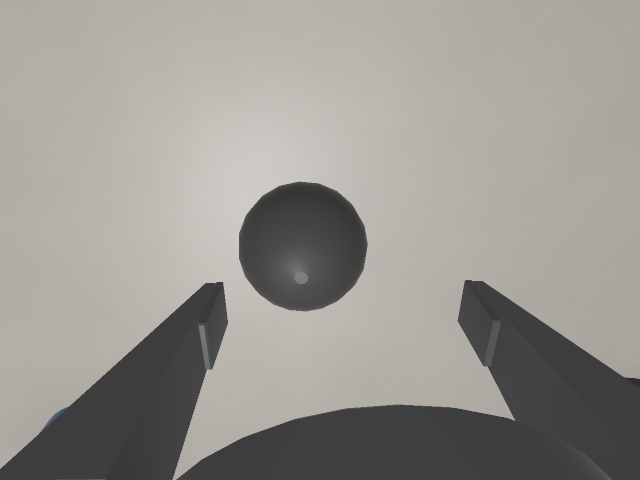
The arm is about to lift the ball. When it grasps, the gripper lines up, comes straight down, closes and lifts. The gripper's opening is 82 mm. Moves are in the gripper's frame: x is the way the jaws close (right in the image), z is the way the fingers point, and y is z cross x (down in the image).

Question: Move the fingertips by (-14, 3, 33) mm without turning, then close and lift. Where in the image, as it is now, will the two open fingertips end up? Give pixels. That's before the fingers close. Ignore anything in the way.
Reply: (210, 265) and (400, 264)

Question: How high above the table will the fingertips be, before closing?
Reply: 54 mm

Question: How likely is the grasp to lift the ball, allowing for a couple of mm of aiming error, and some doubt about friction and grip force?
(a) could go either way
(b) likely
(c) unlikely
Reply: c

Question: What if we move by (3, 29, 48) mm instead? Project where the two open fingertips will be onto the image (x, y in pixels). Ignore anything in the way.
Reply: (258, 298) and (424, 296)

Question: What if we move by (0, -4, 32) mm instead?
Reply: (240, 251) and (435, 250)
